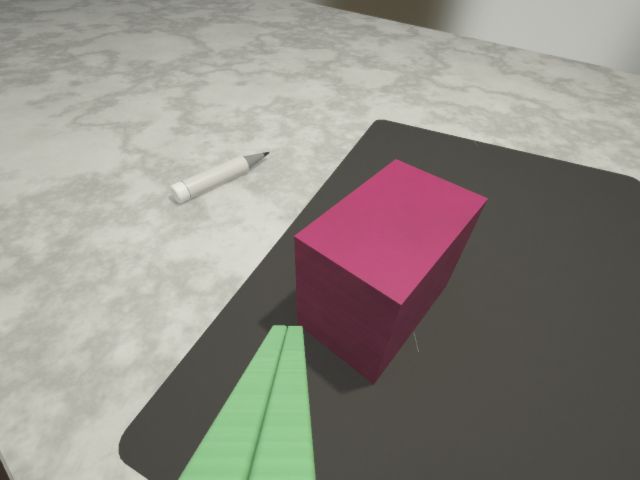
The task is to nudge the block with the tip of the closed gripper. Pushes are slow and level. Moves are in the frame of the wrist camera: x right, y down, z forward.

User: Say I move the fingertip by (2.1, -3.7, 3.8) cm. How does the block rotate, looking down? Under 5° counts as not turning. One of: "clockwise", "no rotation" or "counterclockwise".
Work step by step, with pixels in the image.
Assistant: The push goes from (287, 340) to (333, 251).
In the image, it goes mostly up.
The center of mass is at (385, 266). Projected to the push's height, it's at (392, 236).
The push's line passes left of the center of mass.
Pushing up, left of the center of mass, turns it clockwise.
Answer: clockwise
